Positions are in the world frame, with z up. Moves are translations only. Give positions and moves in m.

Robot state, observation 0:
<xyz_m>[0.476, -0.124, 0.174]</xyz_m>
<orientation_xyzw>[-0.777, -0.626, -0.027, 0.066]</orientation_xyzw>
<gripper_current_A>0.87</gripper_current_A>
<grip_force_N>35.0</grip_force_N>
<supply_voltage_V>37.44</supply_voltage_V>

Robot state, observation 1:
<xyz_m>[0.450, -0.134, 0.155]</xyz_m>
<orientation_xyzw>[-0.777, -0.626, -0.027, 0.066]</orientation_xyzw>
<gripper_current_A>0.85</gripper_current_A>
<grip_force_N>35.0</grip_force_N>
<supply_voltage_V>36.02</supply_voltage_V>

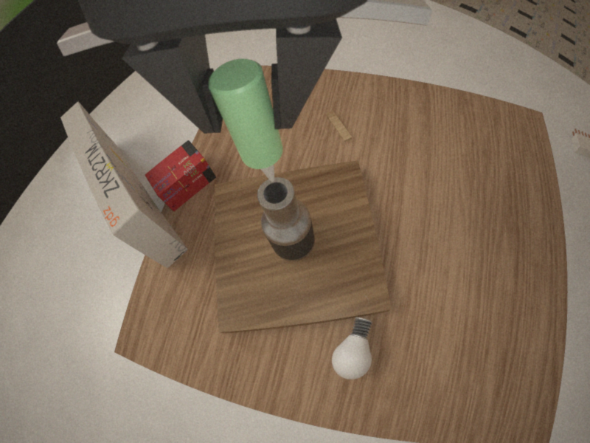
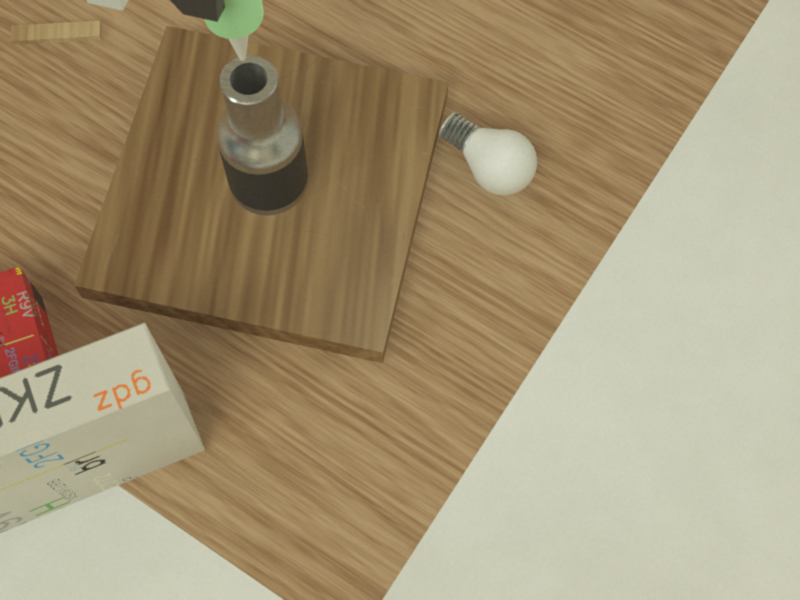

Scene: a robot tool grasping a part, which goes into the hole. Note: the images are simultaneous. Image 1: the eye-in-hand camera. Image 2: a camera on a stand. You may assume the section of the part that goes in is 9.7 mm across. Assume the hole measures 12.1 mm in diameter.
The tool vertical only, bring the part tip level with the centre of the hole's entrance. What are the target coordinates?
[0.450, -0.134, 0.144]
